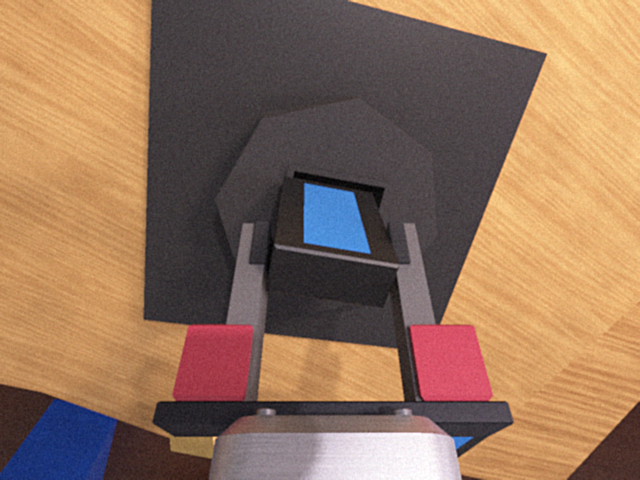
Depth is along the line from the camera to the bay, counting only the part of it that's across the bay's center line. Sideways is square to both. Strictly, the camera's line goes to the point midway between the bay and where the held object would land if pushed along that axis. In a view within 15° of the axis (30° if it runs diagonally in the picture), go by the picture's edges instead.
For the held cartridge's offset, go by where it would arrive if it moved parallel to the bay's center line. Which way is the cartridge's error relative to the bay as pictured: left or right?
Left
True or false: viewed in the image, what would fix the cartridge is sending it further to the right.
True
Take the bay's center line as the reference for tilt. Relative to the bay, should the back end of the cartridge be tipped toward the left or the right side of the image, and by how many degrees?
Toward the right side, 5 degrees
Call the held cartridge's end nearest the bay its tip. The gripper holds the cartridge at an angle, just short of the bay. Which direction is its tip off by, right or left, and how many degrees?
Right, 5 degrees
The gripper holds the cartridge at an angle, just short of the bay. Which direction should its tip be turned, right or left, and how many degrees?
Left, 5 degrees
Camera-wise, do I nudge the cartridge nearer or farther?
farther
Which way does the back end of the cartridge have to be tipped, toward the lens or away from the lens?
Toward the lens
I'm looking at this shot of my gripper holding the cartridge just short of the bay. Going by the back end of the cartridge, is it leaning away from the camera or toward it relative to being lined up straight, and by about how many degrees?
Away from the camera, 6°
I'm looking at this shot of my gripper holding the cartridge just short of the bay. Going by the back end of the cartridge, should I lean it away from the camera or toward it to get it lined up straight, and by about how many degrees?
Toward the camera, 6°
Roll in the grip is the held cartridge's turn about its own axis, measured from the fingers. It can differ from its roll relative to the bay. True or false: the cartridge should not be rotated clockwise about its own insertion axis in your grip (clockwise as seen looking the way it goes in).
True
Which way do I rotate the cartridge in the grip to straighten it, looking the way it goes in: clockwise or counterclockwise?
counterclockwise
